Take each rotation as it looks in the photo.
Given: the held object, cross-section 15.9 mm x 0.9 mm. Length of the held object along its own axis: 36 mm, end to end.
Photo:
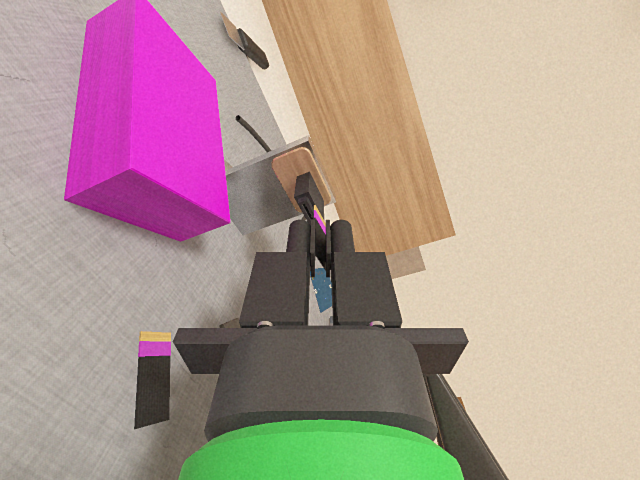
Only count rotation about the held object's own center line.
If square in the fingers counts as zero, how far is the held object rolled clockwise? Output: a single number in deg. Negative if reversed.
-23
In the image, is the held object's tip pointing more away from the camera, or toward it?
Away
